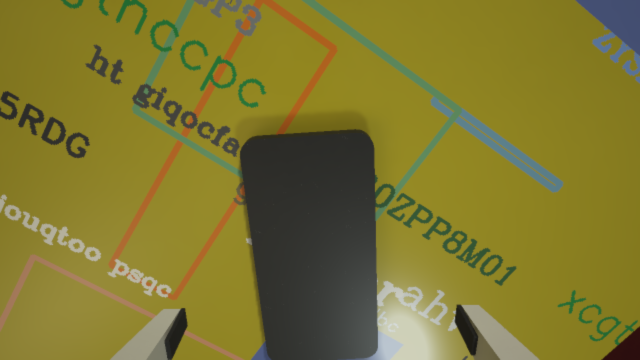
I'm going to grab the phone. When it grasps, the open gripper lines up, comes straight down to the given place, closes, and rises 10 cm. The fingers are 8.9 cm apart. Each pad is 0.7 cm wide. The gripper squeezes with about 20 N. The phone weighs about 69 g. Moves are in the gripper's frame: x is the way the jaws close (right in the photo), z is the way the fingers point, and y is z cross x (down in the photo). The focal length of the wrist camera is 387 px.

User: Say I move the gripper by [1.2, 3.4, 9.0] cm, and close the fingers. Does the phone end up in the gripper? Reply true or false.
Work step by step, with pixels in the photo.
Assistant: Open fingertips: [264, 261] and [417, 259]
Their height above the table: 0.5 cm
Way in: a finger hits the phone at [261, 259].
Answer: false
